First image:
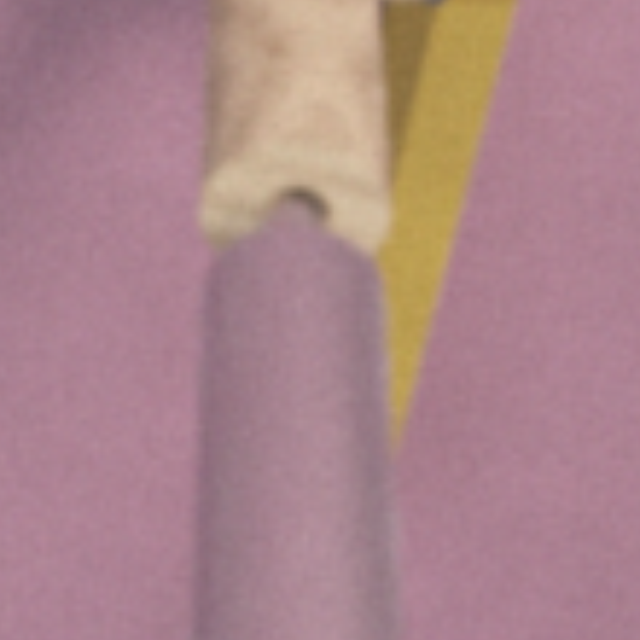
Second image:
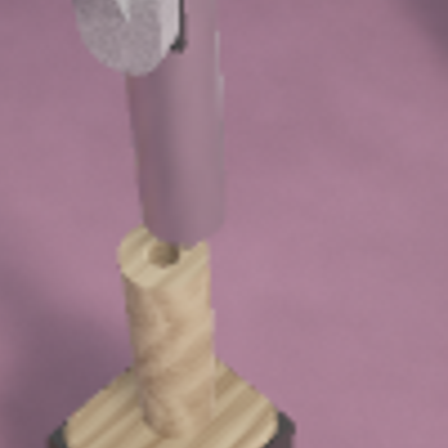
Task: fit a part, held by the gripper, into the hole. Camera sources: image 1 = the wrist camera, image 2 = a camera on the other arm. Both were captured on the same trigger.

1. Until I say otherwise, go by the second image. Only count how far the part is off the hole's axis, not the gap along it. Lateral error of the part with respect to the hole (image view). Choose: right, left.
Right

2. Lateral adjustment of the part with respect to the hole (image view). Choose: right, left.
Left

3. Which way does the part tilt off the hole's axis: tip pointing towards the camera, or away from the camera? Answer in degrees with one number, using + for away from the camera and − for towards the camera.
0

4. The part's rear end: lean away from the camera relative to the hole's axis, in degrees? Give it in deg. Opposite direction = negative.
0

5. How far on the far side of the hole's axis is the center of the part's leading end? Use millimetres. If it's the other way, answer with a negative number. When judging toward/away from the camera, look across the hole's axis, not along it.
-1.6
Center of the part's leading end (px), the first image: [292, 216]
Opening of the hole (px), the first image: [294, 214]
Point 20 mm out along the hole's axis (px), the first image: [297, 456]
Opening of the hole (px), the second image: [163, 253]
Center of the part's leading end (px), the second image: [186, 242]
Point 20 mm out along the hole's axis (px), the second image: [153, 157]
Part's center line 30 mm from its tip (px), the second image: [173, 85]
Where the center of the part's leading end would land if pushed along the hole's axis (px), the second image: [187, 260]
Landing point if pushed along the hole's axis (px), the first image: [291, 172]
